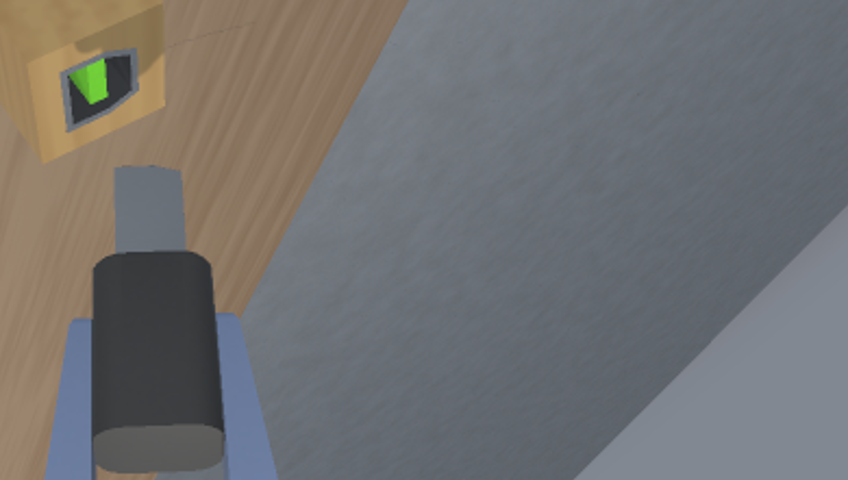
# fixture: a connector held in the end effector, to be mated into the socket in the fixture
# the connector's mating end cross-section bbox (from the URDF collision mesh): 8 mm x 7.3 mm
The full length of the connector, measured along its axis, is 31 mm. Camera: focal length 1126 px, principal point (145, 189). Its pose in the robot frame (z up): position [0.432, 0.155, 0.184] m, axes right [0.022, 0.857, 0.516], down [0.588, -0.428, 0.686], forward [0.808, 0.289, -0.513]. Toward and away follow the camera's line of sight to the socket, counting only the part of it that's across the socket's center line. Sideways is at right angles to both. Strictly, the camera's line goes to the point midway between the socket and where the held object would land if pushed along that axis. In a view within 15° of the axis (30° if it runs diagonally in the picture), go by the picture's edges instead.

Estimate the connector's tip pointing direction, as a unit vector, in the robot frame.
[0.02, 0.49, -0.87]

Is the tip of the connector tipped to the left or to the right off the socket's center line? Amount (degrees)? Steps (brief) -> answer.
Tip at (148, 186)
30 mm back along its center line: (158, 438)
If it were straight, that would be at (307, 397)
The difference has a component of 141.1 px to the left
At about 10.39 px/mm, that's 141.1 / 10.39 = 13.6 mm
Its tail end leans asin(13.6 / 30) = 27° that way, so its tip points to the right
Final answer: right, 27°

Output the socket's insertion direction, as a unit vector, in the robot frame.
[0.00, 0.00, -1.00]

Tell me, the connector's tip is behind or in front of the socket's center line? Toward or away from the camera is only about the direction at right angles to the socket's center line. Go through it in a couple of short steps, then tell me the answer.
Tip at (148, 186), socket at (101, 86)
Gap along the axis ≈ 10.3 mm
Pushed straight in, it lands at (102, 125)
Its miss has a component of 32.1 px away from the viewer
Scale that way ≈ 5.15 px/mm
Offset = 32.1 / 5.15 = 6.2 mm
Final answer: behind

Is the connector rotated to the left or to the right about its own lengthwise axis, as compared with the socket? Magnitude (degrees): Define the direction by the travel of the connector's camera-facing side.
0°

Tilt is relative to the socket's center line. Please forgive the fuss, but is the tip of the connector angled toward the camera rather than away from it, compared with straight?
No

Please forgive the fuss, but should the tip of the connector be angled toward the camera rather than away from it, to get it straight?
Yes
